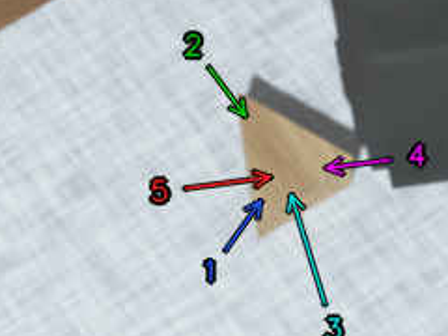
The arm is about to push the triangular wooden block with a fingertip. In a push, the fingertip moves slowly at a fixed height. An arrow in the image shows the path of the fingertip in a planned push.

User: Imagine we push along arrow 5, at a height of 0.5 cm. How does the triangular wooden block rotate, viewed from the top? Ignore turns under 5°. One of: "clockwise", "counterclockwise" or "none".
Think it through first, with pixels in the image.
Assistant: The push goes from (185, 188) to (269, 177).
In the image, it goes mostly right.
The center of mass is at (282, 167). Projected to the push's height, it's at (282, 175).
The push's line passes through the center of mass.
Pushing right, through the center of mass, slides it with almost no turn.
Answer: none
